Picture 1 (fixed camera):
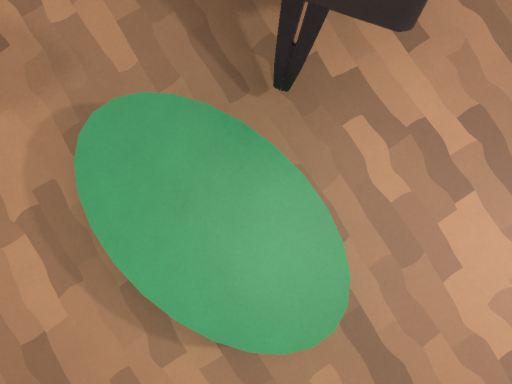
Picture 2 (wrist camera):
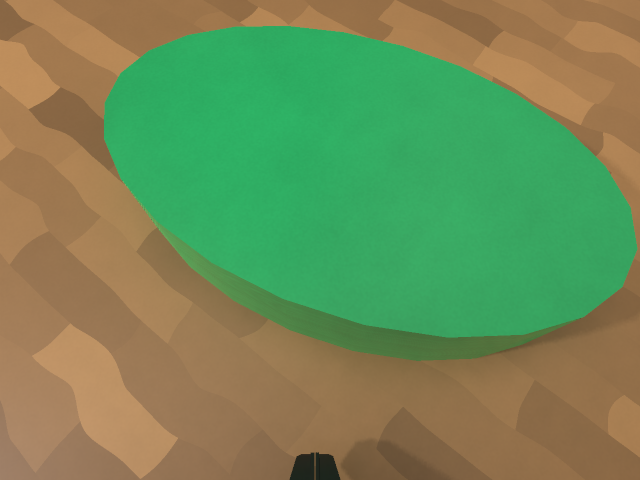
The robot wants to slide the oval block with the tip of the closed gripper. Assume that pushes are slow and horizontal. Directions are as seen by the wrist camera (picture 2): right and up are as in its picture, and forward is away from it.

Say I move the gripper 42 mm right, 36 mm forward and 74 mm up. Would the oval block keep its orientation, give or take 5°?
No.

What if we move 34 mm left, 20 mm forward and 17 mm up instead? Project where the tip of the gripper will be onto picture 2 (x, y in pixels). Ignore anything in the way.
[195, 362]
